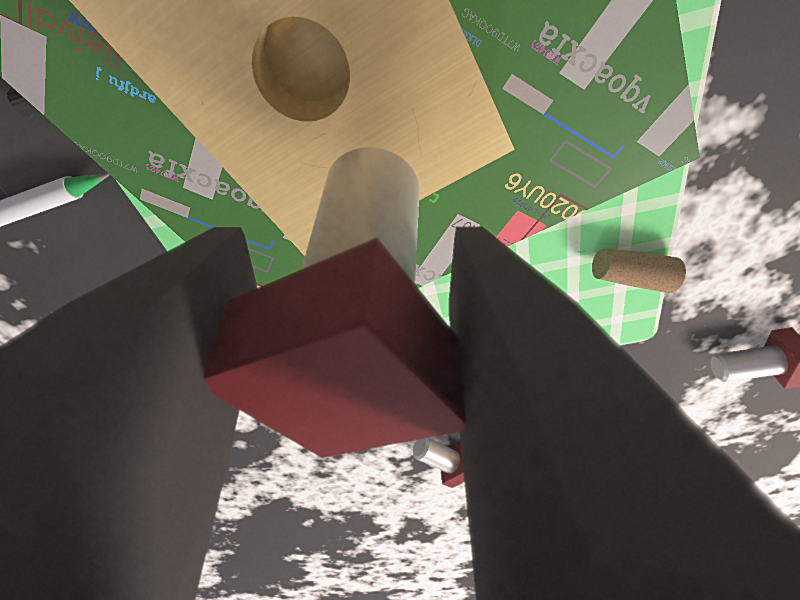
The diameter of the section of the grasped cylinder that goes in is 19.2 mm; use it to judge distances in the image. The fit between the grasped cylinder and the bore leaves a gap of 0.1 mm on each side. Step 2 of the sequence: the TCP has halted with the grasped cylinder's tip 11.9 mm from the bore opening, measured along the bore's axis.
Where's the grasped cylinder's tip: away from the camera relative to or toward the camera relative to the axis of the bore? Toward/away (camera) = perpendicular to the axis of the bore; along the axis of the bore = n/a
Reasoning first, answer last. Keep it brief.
Tip at (373,183), bore at (301,72)
Gap along the axis ≈ 11.9 mm
Pushed straight in, it lands at (374,158)
Its miss has a component of 63.7 px away from the camera
Scale that way ≈ 4.63 px/mm
Offset = 63.7 / 4.63 = 13.8 mm
Answer: Away
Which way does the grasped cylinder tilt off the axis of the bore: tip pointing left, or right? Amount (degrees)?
2 degrees right
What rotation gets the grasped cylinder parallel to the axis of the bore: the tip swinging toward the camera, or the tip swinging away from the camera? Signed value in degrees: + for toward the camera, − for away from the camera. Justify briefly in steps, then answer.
Tip at (373,183)
50 mm back along its center line: (339,398)
If it were straight, that would be at (366,371)
The difference has a component of 34.9 px away from the camera
At about 4.8 px/mm, that's 34.9 / 4.8 = 7.3 mm
Its back end leans asin(7.3 / 50) = 8° that way, so its tip points toward the camera
Answer: -8
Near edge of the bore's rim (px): (308,19)
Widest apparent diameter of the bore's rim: 109 px
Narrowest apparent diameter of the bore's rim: 93 px
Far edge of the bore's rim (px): (295,119)
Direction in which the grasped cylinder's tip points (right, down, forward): [0.06, -0.76, 0.65]
